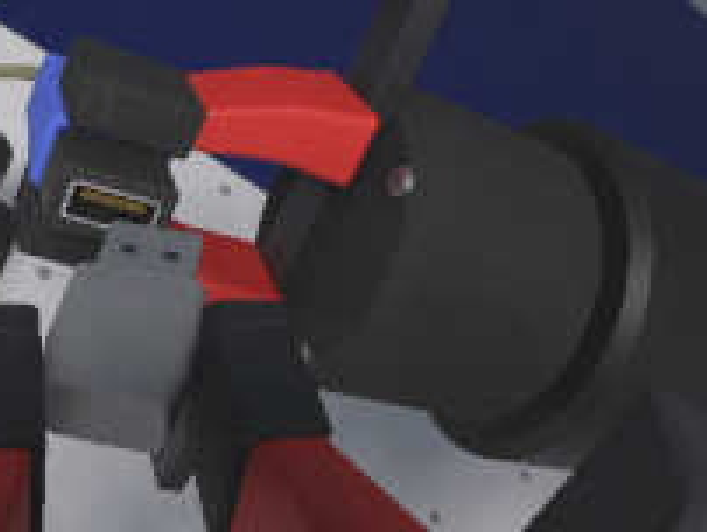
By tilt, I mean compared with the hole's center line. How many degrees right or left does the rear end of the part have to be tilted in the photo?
19° right.
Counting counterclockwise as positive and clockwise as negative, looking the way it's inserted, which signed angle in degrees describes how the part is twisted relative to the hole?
17°
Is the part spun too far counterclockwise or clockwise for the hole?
Counterclockwise
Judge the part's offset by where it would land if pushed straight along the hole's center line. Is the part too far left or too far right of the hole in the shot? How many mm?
Right, 4.9 mm
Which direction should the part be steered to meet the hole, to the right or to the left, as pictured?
It should be steered to the left.
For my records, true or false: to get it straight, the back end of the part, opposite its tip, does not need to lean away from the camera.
True
